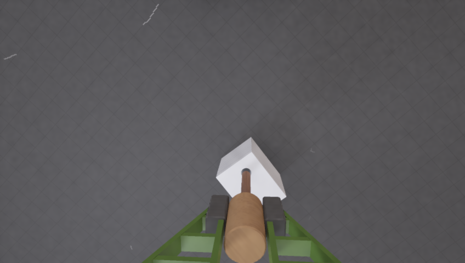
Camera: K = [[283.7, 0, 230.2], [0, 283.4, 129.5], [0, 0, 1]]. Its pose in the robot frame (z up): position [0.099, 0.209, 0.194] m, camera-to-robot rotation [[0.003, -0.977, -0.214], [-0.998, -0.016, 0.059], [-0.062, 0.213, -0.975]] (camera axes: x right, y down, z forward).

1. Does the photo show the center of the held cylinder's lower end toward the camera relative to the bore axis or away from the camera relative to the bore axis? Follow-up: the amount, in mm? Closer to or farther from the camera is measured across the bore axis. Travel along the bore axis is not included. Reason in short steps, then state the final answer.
Leading end at (246, 175), bore at (246, 172)
Gap along the axis ≈ 3.5 mm
Pushed straight in, it lands at (246, 172)
Its miss has a component of 0.1 px toward the camera
Scale that way ≈ 1.61 px/mm
Offset = 0.1 / 1.61 = 0.1 mm
So: toward, 0.1 mm

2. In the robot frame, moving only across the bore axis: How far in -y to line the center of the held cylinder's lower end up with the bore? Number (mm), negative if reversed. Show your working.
Move right ≈ 0.0 mm, along [-0.01, -1.00, 0.00]
Move away from the camera ≈ 0.1 mm, along [-1.00, 0.01, 0.00]
y: 0.0 × -1.0 + 0.1 × 0.01 = 0.0 mm
So: 0.0

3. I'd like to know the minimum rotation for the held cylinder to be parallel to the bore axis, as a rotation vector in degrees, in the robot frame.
[0, 0, 0]

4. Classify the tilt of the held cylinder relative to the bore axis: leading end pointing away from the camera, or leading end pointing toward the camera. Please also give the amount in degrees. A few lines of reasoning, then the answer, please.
If it were straight, the held cylinder would be seen about 21° from end-on
It's seen about 21° from end-on
Its tail end leans 21 - 21 = 0°
So: 0°

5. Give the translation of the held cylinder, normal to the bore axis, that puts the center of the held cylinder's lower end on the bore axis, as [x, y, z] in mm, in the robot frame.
[-0.1, 0.0, 0.0]

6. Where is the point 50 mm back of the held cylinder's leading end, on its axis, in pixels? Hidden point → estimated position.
(245, 220)

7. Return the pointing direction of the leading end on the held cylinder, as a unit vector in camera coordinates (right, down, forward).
[0.06, -0.21, 0.98]

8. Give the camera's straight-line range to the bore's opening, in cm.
16.9 cm

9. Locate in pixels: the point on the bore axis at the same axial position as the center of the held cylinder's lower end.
(246, 175)

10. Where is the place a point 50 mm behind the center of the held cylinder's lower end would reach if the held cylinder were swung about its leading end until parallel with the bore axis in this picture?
(245, 220)

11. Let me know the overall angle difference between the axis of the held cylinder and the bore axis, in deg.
0°
